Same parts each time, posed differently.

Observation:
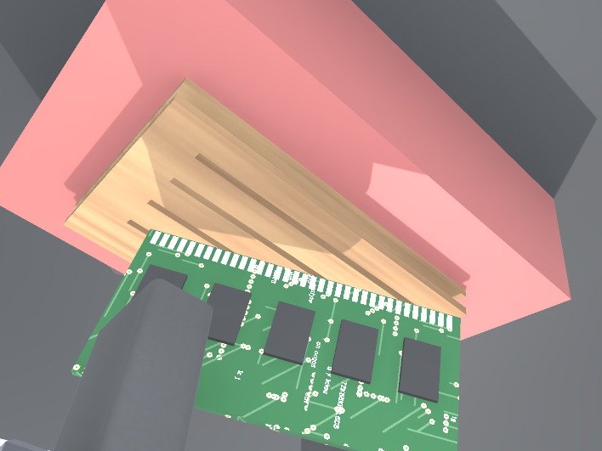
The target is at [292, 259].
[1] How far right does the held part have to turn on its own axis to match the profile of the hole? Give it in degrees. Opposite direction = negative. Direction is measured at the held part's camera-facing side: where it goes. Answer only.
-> 30
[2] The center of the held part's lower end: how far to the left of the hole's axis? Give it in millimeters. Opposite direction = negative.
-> -4
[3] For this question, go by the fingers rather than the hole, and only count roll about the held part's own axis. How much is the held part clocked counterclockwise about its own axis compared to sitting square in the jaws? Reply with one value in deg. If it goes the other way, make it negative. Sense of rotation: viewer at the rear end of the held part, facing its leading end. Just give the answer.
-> 30
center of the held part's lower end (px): [306, 275]
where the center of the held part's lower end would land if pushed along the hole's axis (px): [316, 231]
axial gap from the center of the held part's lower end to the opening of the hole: 14 mm

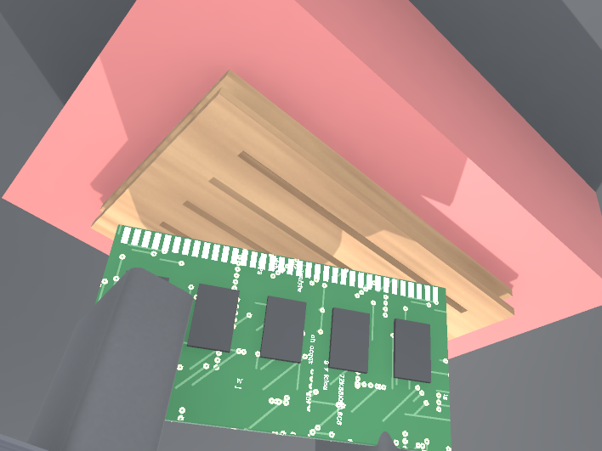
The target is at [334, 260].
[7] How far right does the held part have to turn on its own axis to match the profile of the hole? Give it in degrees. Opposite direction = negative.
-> 24
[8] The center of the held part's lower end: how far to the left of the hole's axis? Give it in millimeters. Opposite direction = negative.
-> 10
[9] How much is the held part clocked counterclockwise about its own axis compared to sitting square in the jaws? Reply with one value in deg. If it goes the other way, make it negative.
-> 24
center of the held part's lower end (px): [292, 259]
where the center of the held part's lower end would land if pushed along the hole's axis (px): [299, 222]
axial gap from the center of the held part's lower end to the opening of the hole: 11 mm

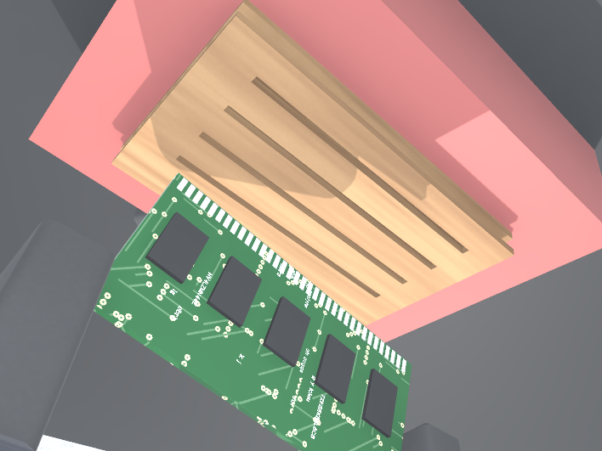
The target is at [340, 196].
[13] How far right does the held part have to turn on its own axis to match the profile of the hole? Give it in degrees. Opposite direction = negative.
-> -1
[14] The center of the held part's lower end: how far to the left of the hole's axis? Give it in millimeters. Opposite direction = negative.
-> 5
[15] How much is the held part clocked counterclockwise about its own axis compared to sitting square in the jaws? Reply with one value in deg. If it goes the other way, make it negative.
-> 0
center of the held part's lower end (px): [304, 278]
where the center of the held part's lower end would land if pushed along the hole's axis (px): [322, 197]
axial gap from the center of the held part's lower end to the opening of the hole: 27 mm

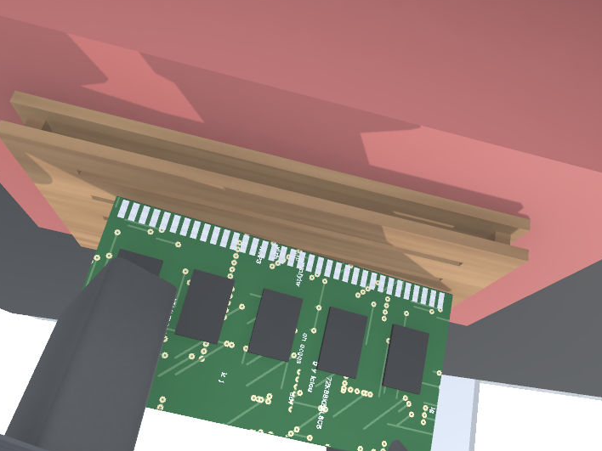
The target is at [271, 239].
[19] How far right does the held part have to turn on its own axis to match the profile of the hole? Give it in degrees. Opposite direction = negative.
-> -8
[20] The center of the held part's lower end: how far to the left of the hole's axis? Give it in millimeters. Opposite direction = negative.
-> -5
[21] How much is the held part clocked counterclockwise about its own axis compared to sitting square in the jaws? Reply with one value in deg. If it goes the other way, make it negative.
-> 20
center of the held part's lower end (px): [294, 248]
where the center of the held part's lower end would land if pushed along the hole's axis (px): [295, 247]
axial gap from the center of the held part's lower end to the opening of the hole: 0 mm

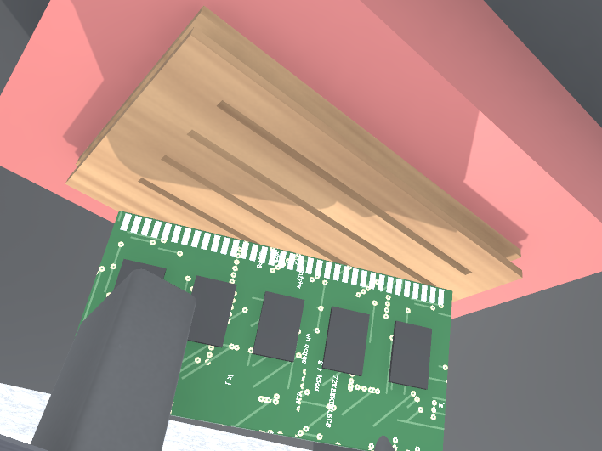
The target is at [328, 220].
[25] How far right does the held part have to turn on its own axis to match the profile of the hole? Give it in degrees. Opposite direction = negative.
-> 25
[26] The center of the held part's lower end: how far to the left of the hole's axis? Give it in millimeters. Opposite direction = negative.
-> 6
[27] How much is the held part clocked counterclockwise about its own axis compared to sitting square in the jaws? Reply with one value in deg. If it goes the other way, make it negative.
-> 24
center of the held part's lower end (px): [293, 253]
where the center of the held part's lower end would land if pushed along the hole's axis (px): [302, 210]
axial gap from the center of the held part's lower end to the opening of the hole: 12 mm

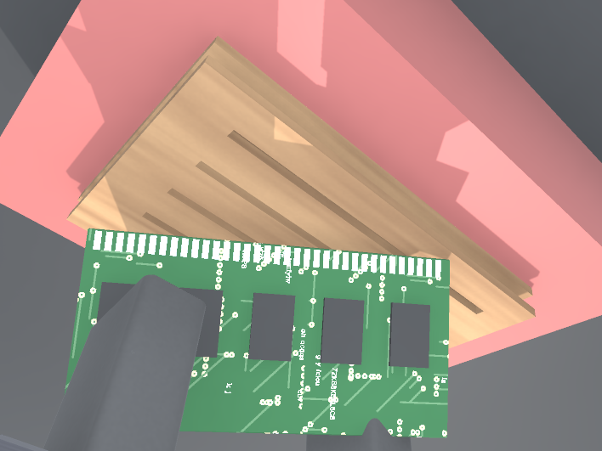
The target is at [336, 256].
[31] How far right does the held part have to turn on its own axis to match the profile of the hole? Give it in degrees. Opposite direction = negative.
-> 28
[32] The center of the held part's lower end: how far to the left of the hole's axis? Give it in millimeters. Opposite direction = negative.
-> 12
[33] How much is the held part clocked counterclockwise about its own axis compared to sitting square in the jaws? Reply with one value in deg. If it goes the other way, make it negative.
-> 24
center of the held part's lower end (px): [279, 245]
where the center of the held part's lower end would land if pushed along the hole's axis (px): [284, 220]
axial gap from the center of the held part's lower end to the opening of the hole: 7 mm
